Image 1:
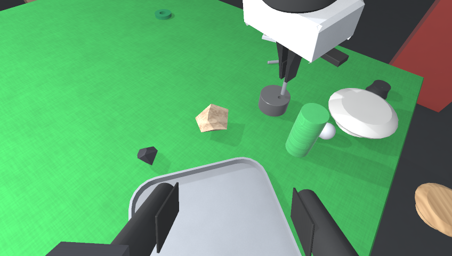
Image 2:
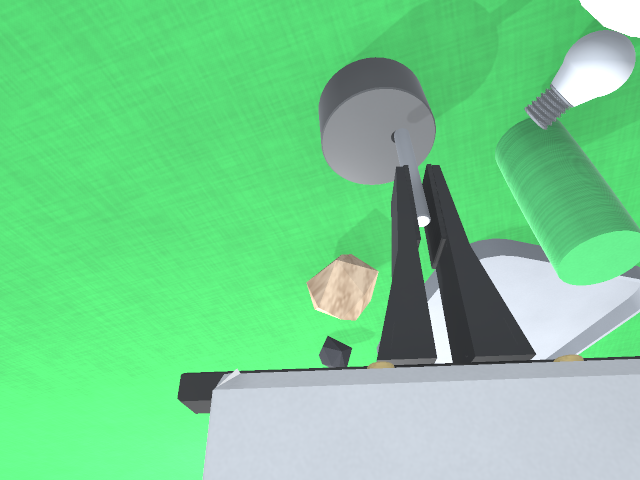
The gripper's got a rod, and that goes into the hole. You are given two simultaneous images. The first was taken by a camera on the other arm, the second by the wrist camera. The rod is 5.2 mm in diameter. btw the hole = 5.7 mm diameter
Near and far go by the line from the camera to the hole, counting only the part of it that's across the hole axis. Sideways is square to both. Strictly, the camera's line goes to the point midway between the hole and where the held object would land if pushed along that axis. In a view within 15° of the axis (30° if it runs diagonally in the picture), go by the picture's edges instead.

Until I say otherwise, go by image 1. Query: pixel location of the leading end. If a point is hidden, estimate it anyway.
[282, 94]
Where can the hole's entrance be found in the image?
[279, 97]
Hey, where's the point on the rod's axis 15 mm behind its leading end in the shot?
[284, 85]
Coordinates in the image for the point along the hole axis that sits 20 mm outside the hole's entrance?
[283, 86]
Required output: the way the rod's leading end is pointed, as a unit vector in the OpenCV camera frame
[0.00, 0.63, 0.78]
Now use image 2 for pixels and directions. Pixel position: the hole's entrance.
[398, 136]
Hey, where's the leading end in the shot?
[401, 134]
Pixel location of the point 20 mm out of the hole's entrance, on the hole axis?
[409, 172]
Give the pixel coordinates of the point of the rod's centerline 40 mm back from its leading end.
[420, 217]
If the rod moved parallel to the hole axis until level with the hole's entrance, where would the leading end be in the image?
[399, 127]
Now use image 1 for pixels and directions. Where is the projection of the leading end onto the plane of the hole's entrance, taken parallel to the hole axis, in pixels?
[281, 96]
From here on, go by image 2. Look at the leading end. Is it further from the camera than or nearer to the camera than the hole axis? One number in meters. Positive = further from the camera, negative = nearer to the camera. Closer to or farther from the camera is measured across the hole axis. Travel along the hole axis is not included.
-0.004
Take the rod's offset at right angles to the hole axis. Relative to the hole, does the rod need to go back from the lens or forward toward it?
Back from the lens, 4 mm.
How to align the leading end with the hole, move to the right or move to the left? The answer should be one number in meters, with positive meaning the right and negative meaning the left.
-0.001
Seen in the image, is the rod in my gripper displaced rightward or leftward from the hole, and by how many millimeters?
Rightward, 1 mm
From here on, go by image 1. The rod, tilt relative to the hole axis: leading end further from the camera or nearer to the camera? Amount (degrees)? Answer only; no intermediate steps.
0°
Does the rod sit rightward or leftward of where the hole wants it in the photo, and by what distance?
Rightward, 2 mm
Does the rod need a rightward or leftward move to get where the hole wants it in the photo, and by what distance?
Leftward, 2 mm
